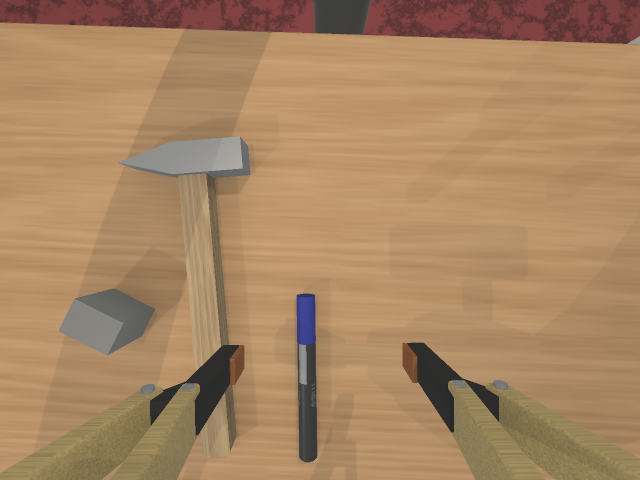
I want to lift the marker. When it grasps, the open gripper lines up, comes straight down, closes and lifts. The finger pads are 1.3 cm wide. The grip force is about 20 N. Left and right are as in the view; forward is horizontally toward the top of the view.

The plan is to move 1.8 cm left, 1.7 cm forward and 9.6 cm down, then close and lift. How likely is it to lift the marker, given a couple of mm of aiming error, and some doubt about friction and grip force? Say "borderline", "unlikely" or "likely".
borderline
